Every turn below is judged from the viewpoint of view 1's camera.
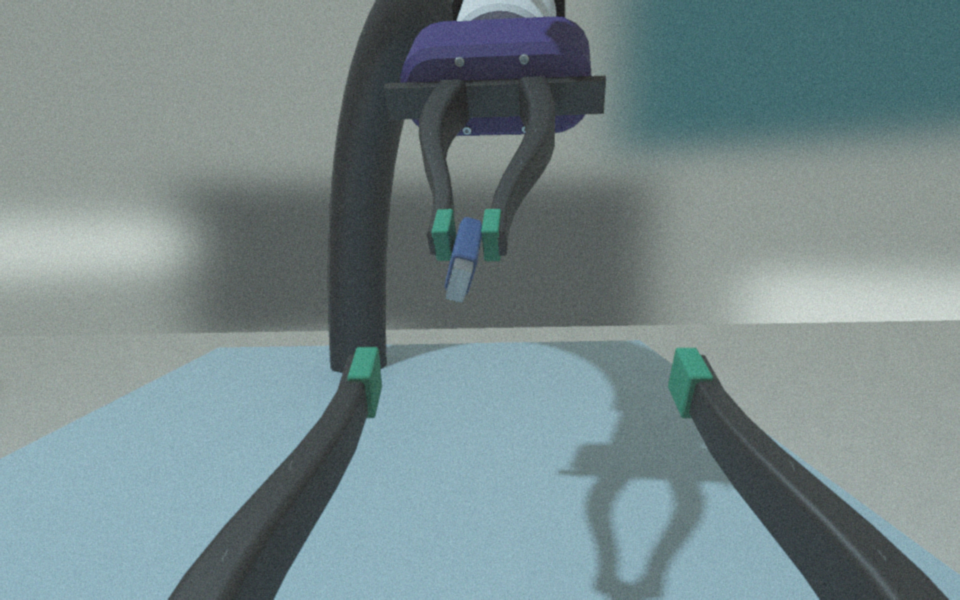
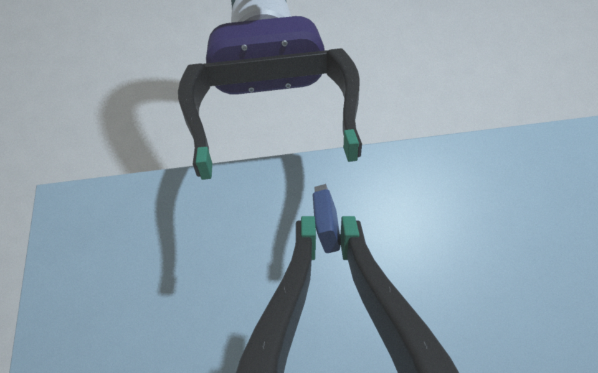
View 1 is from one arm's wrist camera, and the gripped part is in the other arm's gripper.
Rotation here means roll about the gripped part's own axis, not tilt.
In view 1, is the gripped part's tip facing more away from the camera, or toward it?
Toward
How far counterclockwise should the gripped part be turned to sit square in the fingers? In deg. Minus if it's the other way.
18
